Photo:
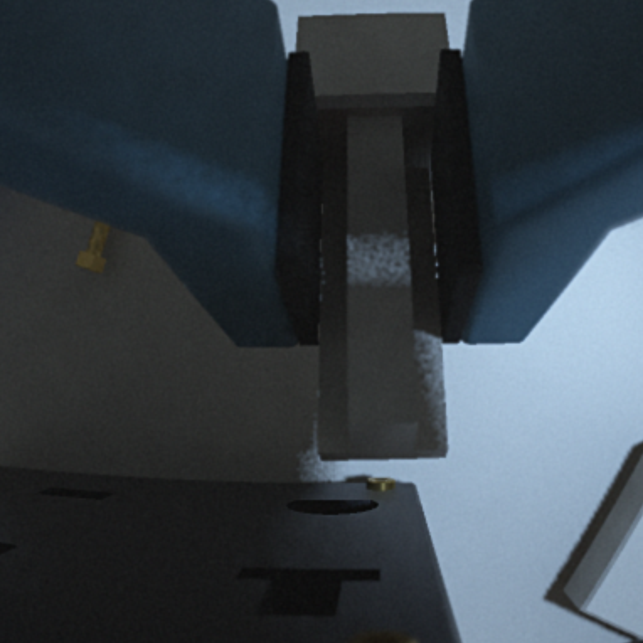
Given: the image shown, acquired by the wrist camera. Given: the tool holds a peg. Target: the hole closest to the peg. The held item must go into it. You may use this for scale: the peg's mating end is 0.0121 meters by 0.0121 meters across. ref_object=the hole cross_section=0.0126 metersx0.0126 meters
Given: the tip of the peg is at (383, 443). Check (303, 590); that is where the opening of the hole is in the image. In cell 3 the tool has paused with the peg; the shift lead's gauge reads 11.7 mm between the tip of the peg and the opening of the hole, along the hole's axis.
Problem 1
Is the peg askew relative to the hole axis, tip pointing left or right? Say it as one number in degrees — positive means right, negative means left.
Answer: -1
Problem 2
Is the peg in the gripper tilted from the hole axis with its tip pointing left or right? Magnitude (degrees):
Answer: 1° left
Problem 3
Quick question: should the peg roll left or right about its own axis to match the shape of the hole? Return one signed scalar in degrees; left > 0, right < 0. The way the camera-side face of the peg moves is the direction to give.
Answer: 0
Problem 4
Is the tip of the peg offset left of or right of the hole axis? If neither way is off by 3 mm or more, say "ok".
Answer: Right
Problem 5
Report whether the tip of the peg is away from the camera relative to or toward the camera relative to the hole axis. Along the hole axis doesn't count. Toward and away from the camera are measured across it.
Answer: Away
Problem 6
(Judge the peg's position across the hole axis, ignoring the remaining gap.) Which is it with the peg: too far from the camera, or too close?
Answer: Too far from the camera, 6 mm.
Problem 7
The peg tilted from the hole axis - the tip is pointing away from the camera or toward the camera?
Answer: Toward
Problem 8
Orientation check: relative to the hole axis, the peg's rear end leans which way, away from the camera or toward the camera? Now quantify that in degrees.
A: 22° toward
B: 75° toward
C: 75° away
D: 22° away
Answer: D
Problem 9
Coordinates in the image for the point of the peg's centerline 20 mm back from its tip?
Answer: (378, 250)
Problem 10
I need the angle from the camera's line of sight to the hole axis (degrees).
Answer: 71
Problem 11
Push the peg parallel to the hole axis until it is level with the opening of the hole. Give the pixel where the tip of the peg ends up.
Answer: (384, 569)
